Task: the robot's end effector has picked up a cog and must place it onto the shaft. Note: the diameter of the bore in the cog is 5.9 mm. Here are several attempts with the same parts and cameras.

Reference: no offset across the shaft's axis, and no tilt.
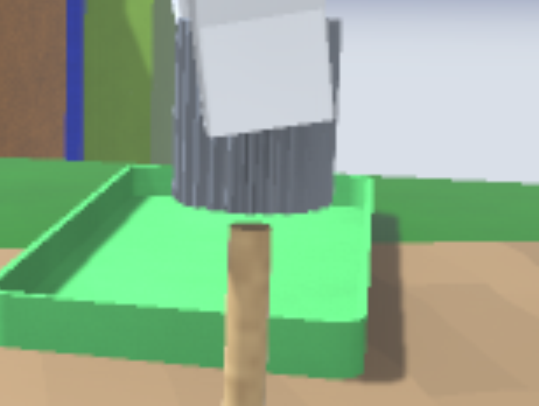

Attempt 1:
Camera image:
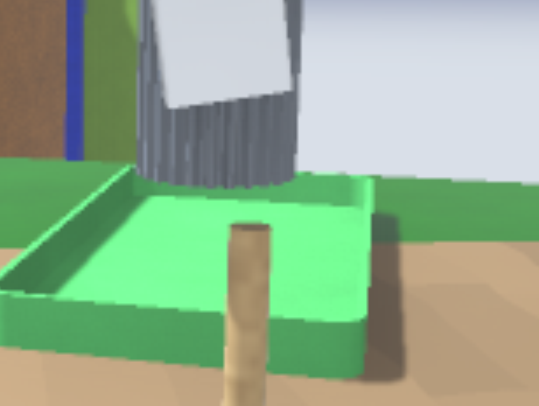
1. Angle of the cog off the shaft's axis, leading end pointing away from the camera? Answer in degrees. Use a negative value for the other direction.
0
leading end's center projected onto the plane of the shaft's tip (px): (213, 225)
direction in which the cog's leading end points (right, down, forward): [0.00, 0.98, 0.19]
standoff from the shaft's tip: 7.0 mm

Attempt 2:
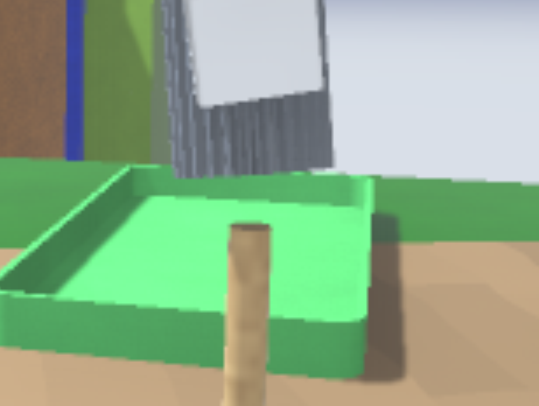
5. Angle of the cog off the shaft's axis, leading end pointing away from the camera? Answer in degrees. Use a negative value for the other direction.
-8
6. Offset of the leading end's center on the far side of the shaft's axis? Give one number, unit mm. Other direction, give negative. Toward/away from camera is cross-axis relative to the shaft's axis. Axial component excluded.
0.0
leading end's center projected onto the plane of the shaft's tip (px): (250, 226)
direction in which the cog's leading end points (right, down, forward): [0.07, 1.00, 0.04]
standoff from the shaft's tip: 7.3 mm

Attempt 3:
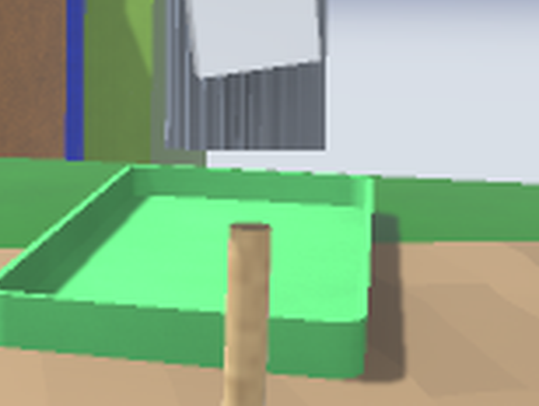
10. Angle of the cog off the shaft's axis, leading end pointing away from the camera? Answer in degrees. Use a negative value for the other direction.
-8
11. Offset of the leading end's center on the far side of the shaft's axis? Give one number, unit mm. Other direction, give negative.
1.9
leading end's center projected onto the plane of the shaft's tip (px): (241, 222)
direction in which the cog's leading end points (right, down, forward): [0.00, 1.00, 0.04]
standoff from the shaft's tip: 10.0 mm

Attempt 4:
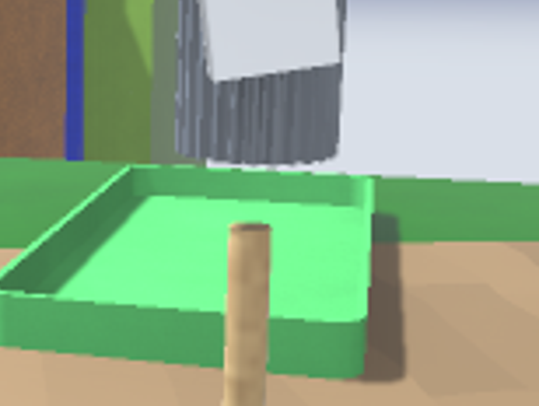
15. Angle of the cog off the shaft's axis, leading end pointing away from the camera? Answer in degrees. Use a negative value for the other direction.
1
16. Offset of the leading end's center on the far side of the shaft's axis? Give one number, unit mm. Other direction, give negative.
-1.3
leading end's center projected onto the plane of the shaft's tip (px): (252, 228)
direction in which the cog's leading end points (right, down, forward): [0.00, 0.98, 0.21]
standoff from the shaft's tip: 10.3 mm

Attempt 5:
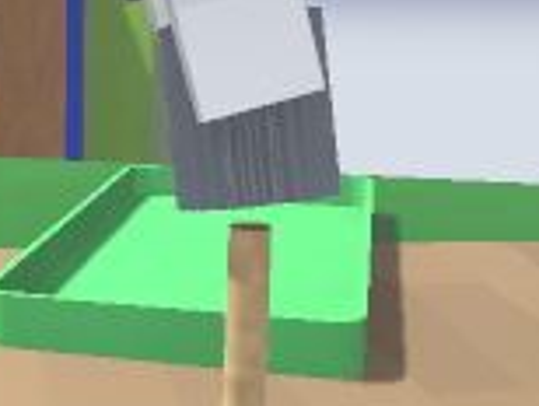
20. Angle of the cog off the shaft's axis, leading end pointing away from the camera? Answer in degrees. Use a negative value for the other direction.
-8
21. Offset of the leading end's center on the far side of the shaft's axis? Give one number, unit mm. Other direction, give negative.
-3.7
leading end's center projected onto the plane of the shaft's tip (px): (257, 232)
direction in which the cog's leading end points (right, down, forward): [0.12, 0.99, 0.03]
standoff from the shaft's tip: 4.1 mm

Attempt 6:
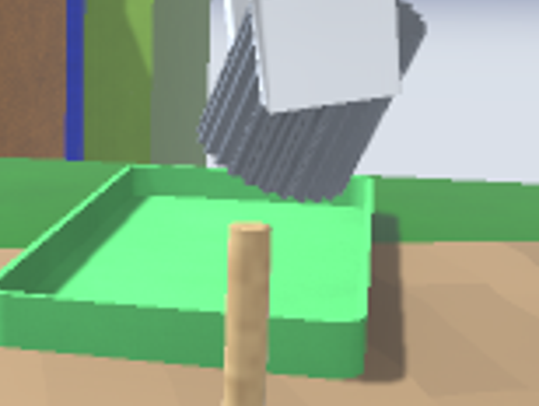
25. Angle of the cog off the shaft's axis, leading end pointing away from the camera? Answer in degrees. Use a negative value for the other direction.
20
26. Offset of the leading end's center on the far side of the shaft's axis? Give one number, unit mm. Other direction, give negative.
1.8
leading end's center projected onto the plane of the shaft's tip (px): (268, 224)
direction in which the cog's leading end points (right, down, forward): [-0.25, 0.79, 0.55]
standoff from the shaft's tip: 9.4 mm

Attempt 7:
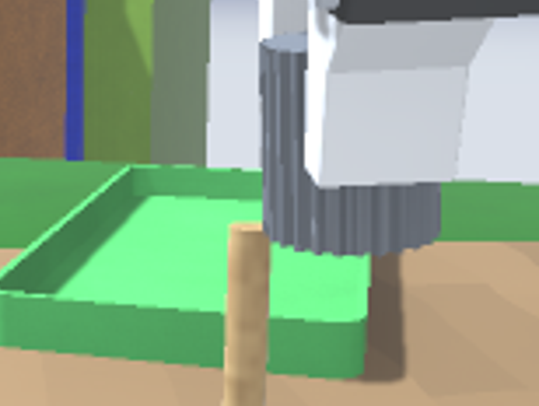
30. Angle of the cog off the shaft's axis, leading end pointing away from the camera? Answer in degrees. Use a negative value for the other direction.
4
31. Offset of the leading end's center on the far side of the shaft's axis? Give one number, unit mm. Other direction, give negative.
-9.6
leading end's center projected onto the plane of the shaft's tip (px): (349, 248)
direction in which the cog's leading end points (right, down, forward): [0.08, 0.97, 0.25]
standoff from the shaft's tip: 2.2 mm
